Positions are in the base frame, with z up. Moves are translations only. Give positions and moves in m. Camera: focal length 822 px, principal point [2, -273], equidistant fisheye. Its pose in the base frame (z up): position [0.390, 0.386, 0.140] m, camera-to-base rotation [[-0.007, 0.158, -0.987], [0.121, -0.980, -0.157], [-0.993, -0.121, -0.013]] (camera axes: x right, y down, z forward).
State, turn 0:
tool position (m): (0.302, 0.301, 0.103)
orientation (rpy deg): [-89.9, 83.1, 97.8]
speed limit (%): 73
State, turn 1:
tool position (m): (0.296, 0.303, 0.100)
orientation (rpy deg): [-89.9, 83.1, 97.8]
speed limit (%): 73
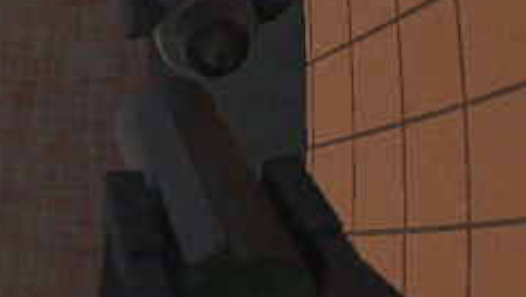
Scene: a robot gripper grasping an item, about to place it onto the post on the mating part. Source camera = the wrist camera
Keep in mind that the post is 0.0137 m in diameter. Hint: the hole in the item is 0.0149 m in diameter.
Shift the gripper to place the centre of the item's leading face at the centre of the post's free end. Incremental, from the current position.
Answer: (-0.003, 0.012, -0.009)
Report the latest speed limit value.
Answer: 73%
